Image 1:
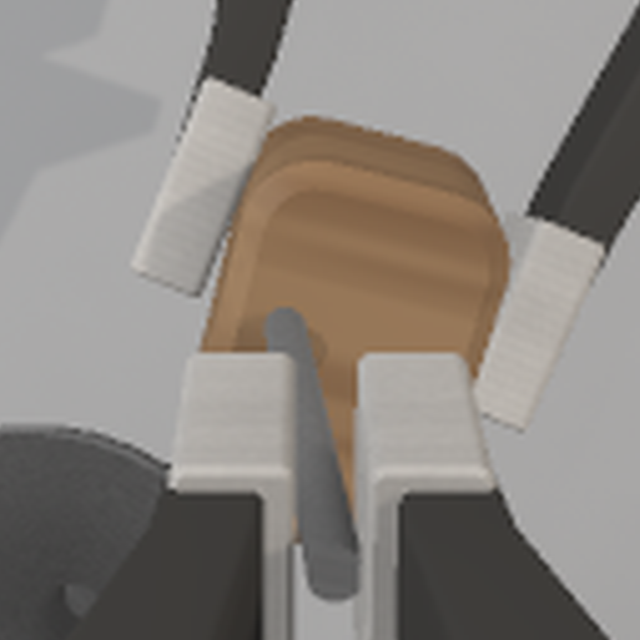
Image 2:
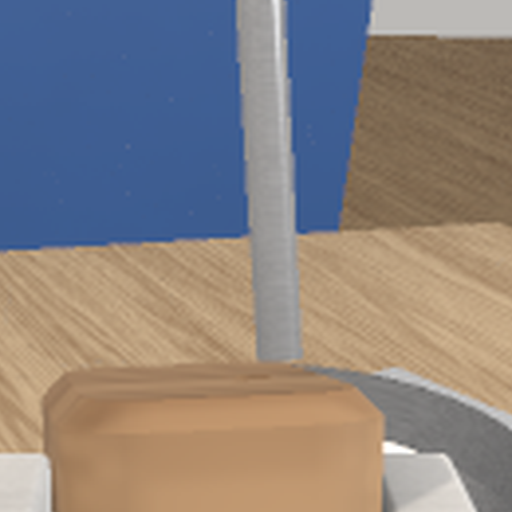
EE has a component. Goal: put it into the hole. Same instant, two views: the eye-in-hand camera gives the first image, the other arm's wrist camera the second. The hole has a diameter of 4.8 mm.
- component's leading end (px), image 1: [285, 327]
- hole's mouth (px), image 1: [303, 350]
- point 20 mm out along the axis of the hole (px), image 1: [305, 417]
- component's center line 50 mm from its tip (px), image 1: [323, 511]
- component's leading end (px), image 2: [279, 358]
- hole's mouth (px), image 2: [247, 377]
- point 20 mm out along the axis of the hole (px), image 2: [242, 156]
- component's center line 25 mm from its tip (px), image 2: [264, 72]
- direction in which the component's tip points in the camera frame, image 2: [0.07, 0.96, 0.27]
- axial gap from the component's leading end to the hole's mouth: 1.8 mm
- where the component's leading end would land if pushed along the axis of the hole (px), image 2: [280, 378]
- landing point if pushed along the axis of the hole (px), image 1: [285, 321]
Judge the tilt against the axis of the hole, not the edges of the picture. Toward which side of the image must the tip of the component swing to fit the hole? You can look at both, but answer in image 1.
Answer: Right
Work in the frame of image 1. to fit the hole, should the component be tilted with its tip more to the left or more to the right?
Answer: right
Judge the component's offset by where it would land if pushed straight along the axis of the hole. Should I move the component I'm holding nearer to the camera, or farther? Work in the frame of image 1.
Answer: I should move it farther.
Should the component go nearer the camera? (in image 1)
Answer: No
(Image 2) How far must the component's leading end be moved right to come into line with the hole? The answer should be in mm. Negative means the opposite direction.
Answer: -3.0
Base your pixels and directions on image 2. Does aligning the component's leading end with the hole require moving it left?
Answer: yes
